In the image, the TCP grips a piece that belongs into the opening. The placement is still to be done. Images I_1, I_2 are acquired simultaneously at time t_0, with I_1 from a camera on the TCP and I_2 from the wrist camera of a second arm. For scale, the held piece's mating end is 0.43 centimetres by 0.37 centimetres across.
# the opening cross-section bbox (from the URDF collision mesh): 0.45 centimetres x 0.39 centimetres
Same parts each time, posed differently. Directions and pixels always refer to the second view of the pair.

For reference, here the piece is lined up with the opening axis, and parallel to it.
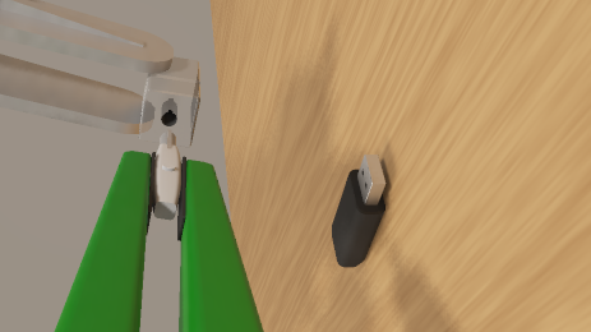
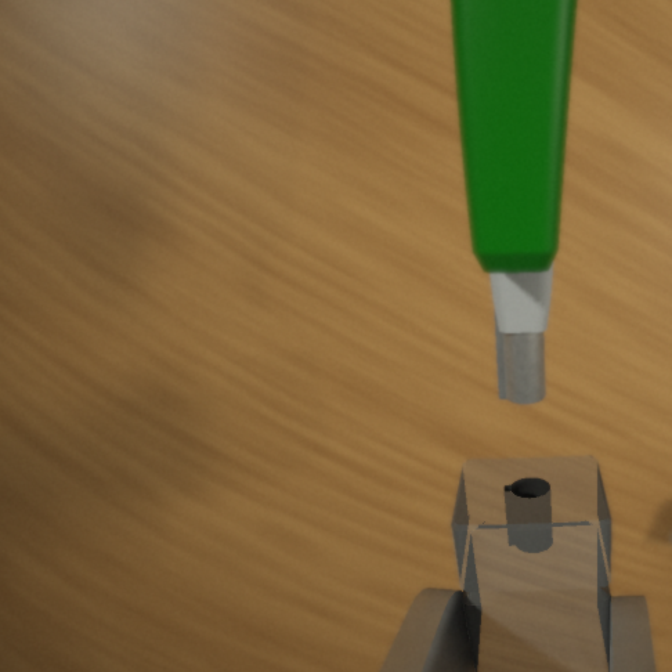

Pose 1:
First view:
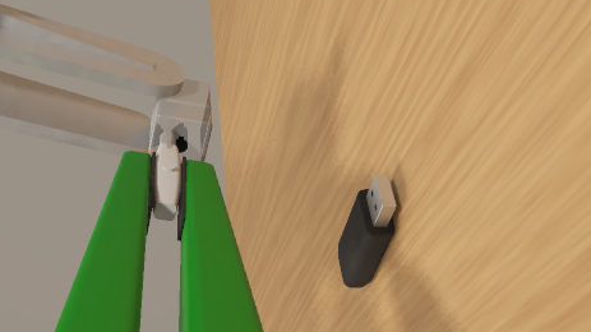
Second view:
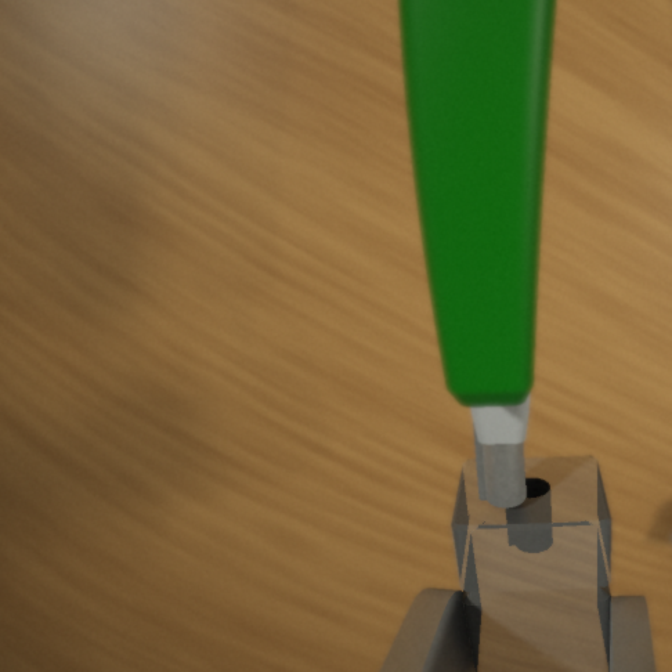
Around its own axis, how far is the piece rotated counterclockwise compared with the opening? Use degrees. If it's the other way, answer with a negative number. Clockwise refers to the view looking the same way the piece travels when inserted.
1
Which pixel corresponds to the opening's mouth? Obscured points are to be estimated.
(530, 487)
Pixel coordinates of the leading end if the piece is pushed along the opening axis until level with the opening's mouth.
(506, 505)

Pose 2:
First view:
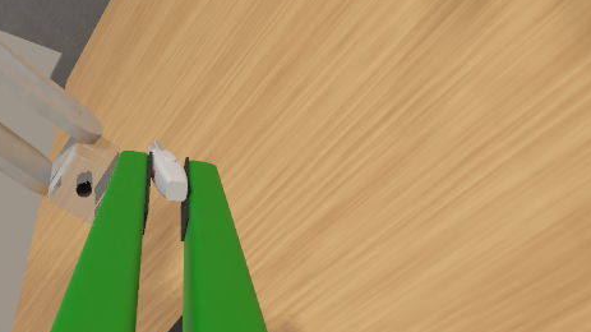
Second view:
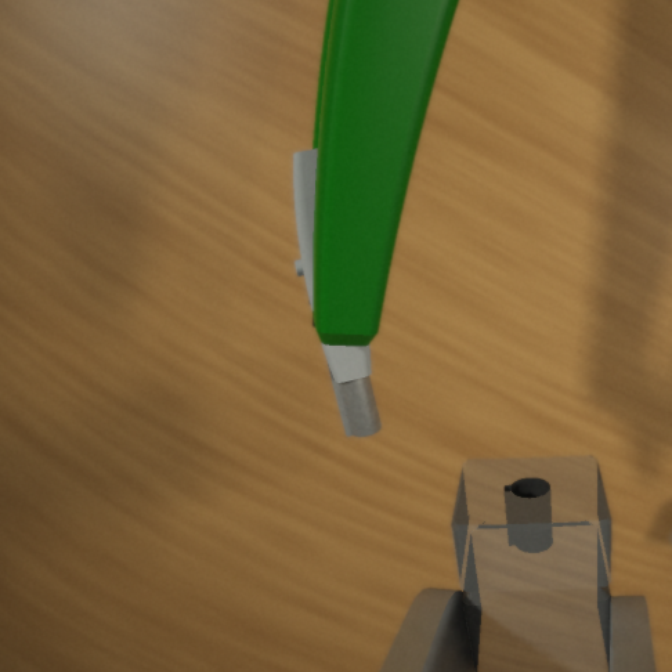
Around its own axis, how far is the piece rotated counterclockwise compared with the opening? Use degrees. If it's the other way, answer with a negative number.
23
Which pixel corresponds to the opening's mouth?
(530, 487)
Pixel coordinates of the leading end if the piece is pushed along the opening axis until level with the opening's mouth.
(369, 447)

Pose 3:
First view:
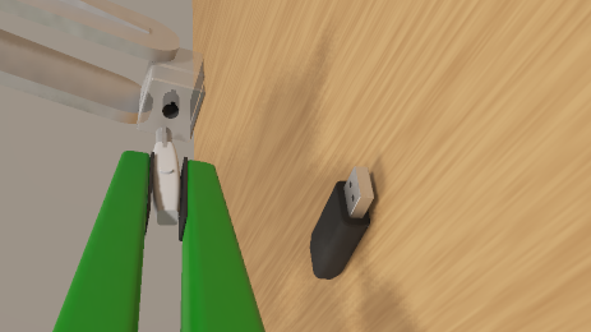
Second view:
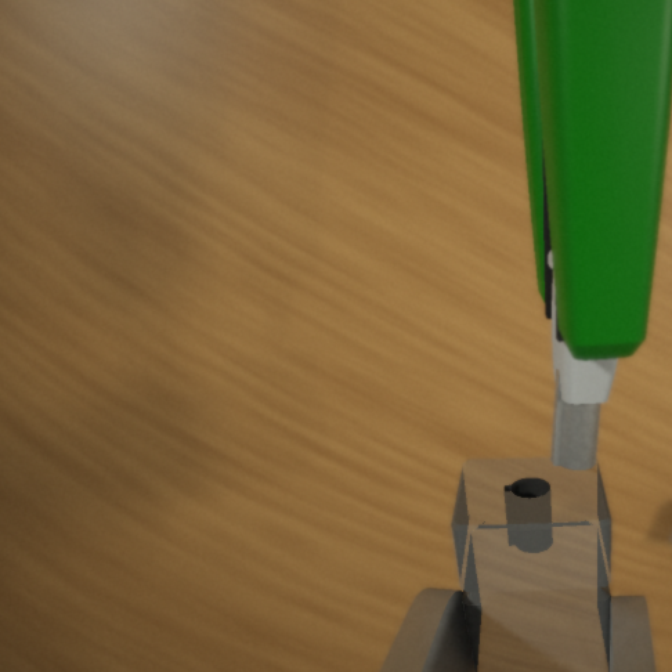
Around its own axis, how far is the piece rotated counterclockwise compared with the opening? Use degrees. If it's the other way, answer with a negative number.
14
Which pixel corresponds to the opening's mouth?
(530, 487)
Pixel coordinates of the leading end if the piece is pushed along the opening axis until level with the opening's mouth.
(576, 487)

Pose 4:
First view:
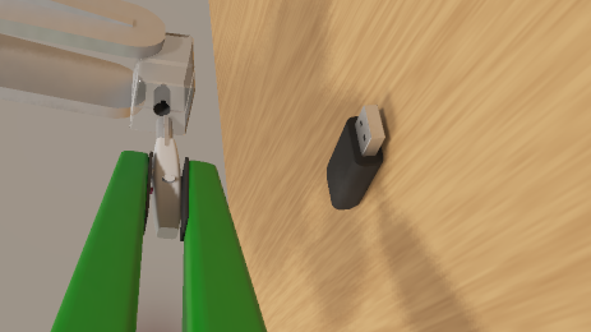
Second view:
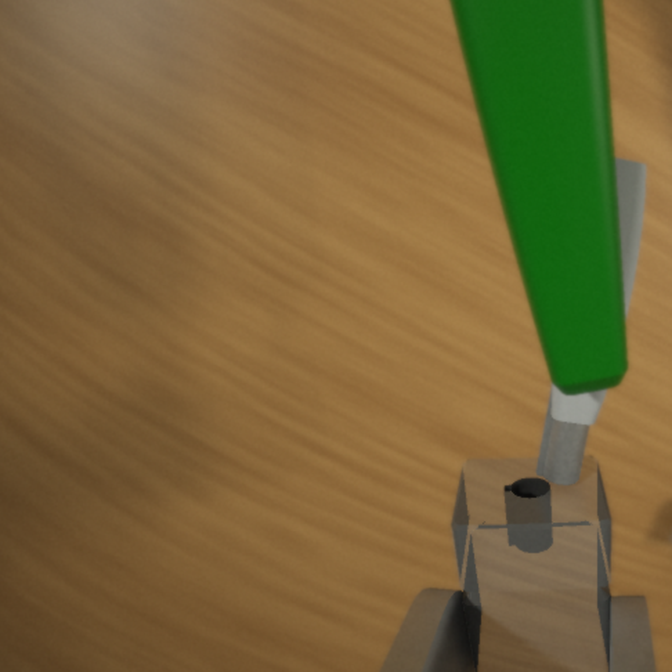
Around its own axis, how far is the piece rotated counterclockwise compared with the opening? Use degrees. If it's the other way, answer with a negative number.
0
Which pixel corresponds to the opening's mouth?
(530, 487)
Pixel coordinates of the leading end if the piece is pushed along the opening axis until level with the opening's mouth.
(560, 481)
